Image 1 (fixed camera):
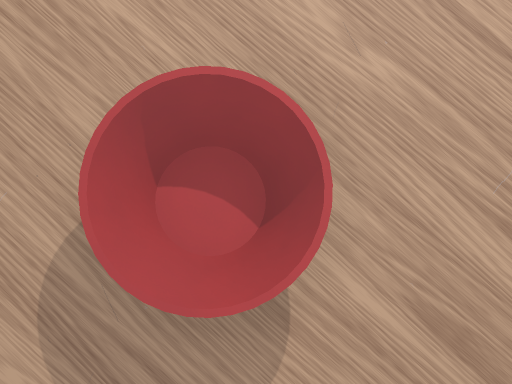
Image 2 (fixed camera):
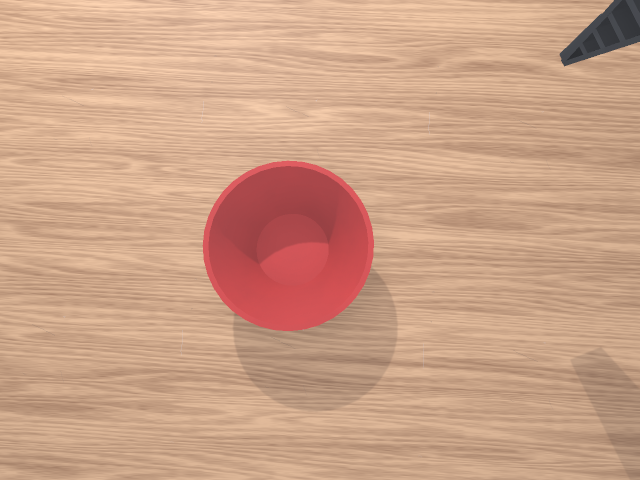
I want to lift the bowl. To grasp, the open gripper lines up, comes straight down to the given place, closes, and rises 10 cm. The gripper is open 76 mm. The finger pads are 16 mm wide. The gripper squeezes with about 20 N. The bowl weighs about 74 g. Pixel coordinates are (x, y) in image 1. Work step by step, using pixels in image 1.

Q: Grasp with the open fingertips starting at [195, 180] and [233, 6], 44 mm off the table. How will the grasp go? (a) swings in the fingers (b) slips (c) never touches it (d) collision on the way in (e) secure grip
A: Way in: clear.
Between the pads: nothing. They close 2 mm short of it.
Answer: c
